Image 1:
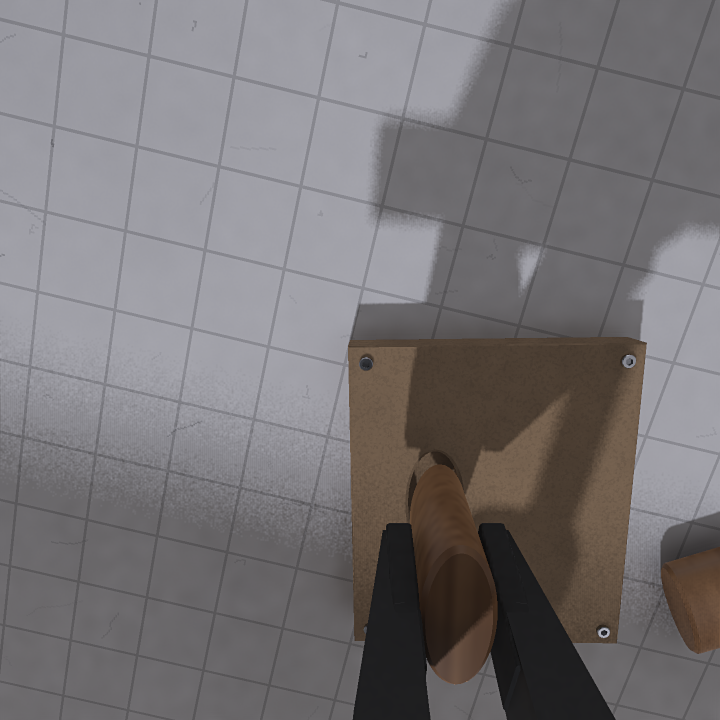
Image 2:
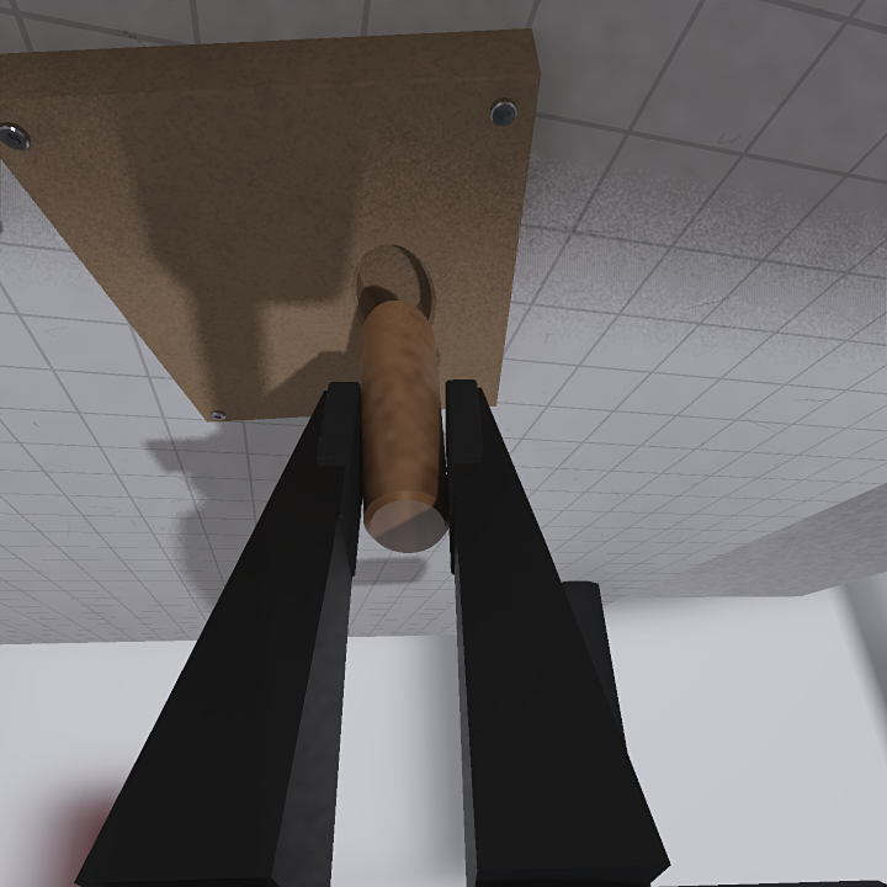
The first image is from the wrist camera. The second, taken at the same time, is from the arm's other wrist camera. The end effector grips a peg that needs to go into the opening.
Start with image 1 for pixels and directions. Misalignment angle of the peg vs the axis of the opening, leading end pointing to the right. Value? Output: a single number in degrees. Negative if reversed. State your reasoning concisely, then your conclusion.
Leading end at [437, 516]
30 mm back along its center line: [450, 580]
If it were straight, that would be at [453, 580]
The difference has a component of 2.6 px to the left
At about 4.17 px/mm, that's 2.6 / 4.17 = 0.6 mm
Its tail end leans asin(0.6 / 30) = 1° that way, so its leading end points to the right
=> 1

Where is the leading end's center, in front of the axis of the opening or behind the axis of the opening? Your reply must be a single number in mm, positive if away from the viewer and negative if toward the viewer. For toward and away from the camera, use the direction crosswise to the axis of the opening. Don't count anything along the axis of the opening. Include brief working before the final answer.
Image 1: leading end at [437, 516], opening at [434, 503]
Image 2: leading end at [398, 346], opening at [394, 303]
Let g be the gap along the axis, d the offset away from image 1's camera, and s the offset to the right in image 1
s ≈ -0.1 mm
In image 1 it looks 3.8 mm out along the axis: 0.48 g + 0.88 d = 3.8
In image 2 it looks 9.6 mm out along the axis: 0.77 g - 0.6 d + 0.19 s = 9.6
Solving: g = 11.1 mm, d = -1.8 mm
=> -1.8
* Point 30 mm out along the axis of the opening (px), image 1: [448, 558]
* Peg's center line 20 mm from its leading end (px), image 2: [402, 424]
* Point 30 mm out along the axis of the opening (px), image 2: [397, 416]
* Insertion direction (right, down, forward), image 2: [-0.06, -0.90, 0.44]
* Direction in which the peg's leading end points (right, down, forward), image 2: [-0.07, -0.89, 0.44]
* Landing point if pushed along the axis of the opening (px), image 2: [397, 307]
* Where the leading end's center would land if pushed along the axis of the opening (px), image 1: [433, 498]
